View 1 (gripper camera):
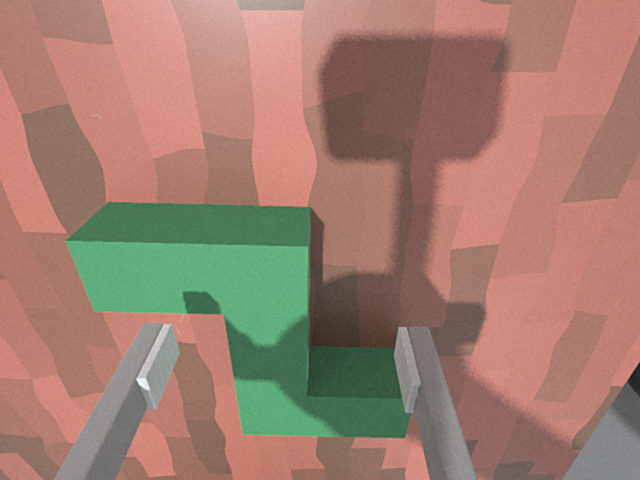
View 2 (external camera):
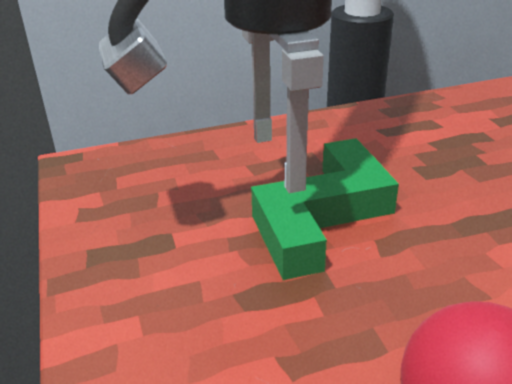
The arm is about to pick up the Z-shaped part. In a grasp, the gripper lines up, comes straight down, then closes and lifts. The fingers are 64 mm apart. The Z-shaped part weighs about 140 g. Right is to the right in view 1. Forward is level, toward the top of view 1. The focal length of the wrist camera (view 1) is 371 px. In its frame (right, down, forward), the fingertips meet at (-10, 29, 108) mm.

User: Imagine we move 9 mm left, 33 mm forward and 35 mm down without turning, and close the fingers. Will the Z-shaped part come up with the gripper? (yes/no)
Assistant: no

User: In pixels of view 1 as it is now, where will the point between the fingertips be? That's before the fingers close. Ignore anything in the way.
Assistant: (262, 185)

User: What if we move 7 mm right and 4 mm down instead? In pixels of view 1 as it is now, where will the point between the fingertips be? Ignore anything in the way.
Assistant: (310, 329)

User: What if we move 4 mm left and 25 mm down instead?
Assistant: (280, 284)

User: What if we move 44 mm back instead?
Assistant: (292, 425)

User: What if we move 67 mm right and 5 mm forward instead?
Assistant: (522, 328)
